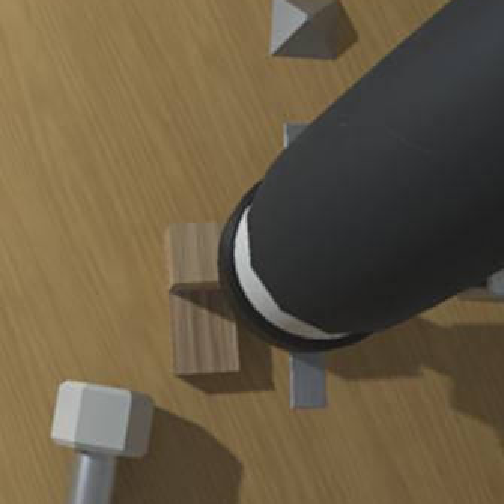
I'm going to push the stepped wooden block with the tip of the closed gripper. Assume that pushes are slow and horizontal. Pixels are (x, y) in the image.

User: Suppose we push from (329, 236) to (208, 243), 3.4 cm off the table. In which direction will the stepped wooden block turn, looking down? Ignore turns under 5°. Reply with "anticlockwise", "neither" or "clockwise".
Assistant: anticlockwise
